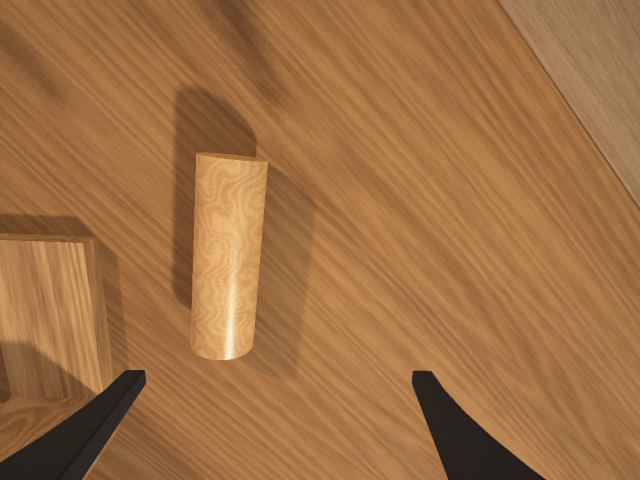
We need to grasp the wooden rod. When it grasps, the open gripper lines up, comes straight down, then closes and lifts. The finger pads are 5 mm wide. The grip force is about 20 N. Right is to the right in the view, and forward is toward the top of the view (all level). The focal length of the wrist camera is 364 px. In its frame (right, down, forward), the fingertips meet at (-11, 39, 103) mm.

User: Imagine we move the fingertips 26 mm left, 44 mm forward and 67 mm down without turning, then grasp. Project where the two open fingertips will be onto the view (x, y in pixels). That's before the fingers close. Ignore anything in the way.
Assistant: (141, 189) and (318, 190)

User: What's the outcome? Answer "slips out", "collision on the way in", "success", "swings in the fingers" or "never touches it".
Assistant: success
